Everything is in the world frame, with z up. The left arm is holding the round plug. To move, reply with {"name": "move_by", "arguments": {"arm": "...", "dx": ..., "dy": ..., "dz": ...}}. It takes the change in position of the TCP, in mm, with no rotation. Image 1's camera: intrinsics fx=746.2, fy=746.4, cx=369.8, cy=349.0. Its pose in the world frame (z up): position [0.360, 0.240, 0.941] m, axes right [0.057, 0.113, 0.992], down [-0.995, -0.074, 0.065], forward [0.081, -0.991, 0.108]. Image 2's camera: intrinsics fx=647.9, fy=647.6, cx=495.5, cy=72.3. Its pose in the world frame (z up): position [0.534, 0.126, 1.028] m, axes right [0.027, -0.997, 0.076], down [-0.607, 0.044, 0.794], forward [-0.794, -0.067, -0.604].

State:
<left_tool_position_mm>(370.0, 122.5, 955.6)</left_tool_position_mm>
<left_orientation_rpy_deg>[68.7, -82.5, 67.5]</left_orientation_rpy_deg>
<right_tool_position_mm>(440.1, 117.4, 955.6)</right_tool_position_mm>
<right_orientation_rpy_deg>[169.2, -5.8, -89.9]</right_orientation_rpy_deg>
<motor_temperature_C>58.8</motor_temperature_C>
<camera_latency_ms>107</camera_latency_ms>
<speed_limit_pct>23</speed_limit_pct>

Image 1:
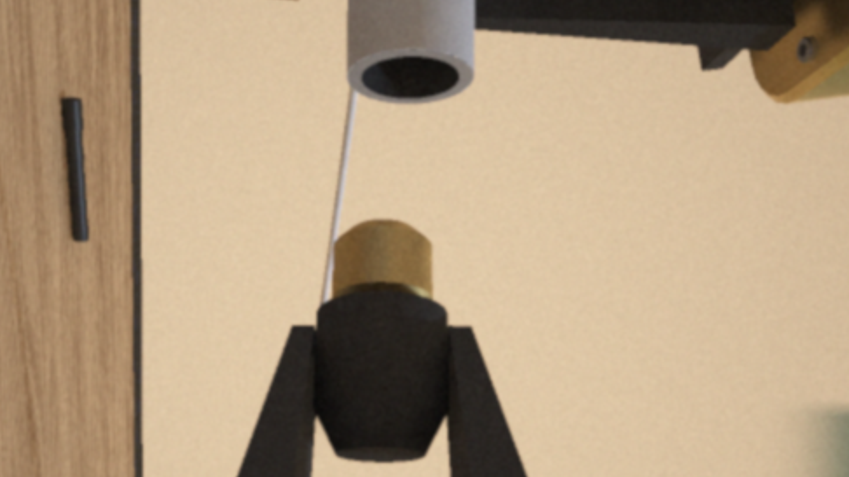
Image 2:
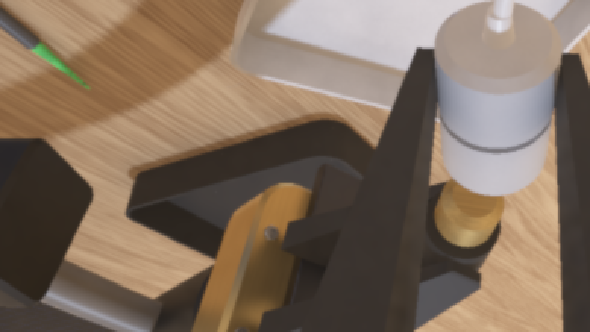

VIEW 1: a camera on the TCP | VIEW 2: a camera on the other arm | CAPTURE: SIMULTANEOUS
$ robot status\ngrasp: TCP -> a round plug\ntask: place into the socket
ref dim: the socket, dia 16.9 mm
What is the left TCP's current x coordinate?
370.0

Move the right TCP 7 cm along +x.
{"name": "move_by", "arguments": {"arm": "right", "dx": 70.0, "dy": 0.0, "dz": 0.0}}

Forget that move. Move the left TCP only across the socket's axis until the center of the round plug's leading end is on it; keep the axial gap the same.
{"name": "move_by", "arguments": {"arm": "left", "dx": 0.3, "dy": -3.7, "dz": 5.1}}
